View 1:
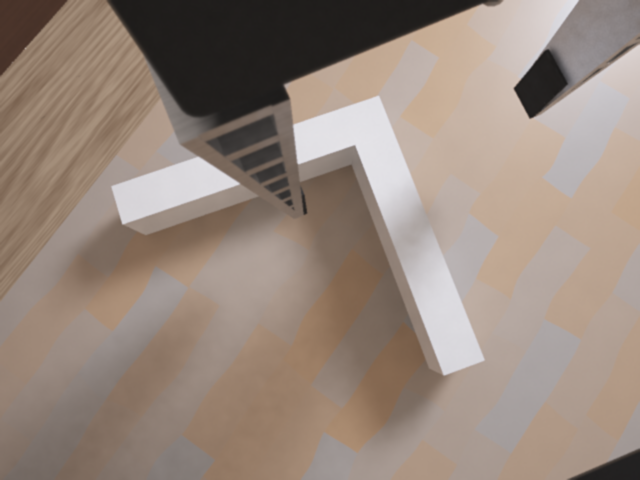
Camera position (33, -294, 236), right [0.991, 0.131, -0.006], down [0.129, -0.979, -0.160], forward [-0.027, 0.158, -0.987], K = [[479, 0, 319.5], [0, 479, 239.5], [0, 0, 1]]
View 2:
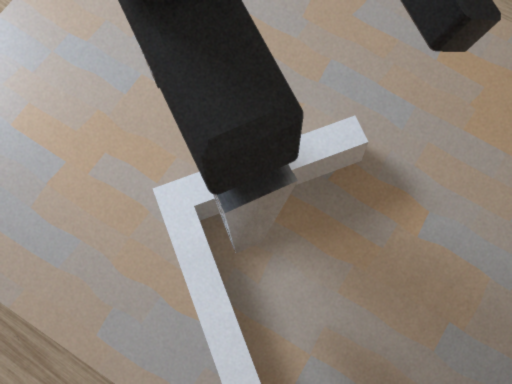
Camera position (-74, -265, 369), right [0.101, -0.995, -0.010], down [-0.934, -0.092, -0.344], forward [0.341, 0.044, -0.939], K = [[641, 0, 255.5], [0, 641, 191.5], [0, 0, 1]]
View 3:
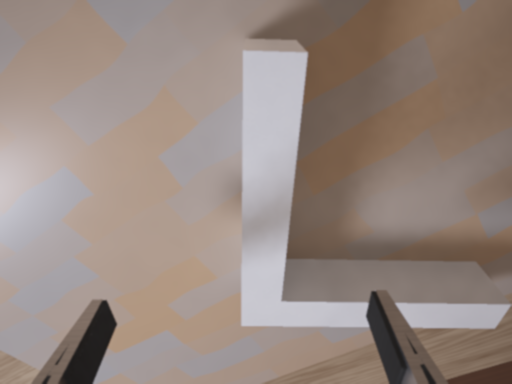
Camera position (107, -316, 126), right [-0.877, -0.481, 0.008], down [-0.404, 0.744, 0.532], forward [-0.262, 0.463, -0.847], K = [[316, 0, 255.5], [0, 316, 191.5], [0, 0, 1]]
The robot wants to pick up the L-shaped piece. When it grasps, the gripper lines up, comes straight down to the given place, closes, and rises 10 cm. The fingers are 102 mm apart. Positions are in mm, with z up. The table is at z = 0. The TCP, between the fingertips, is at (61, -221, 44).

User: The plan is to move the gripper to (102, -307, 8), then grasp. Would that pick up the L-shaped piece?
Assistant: Yes.

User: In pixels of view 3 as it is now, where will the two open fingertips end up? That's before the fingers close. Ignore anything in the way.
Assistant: (101, 37) and (407, 23)

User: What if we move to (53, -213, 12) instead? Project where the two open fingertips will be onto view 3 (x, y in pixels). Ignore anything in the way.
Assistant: (147, 271) and (351, 264)

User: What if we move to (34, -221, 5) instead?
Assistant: (190, 265) and (385, 258)
